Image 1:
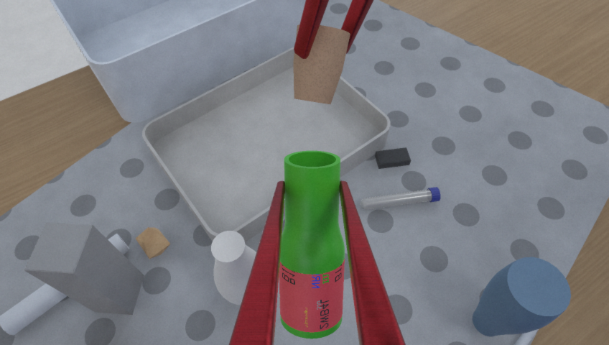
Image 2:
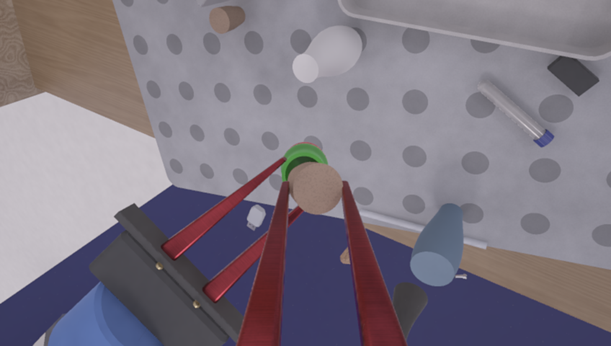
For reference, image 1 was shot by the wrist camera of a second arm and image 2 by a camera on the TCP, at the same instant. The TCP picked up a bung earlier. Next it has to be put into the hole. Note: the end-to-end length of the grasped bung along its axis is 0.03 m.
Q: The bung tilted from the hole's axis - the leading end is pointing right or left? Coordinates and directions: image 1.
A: left
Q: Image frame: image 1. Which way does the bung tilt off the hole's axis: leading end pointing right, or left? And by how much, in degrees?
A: 9° left
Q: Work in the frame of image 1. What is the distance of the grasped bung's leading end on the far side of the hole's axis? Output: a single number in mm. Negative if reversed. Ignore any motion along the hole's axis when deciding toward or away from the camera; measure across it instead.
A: -0.1
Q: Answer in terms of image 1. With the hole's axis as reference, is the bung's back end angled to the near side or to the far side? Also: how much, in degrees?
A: 10° to the far side
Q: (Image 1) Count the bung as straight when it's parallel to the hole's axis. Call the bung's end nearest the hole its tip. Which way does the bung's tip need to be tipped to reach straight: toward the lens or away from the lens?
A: Away from the lens, by 10°.
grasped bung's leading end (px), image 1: [312, 101]
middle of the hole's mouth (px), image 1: [312, 158]
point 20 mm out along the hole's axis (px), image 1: [312, 115]
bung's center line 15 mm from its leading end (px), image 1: [318, 65]
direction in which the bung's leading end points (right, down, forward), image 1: [-0.16, 0.97, 0.18]
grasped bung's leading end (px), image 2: [303, 180]
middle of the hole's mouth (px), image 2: [304, 174]
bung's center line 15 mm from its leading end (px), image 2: [310, 184]
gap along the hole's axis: 26.0 mm
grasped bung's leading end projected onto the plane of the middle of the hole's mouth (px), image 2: [303, 175]
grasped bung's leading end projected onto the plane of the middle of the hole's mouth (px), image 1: [312, 159]
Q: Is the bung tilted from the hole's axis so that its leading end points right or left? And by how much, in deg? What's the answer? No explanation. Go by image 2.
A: 13° left
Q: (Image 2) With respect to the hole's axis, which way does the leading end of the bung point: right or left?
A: left
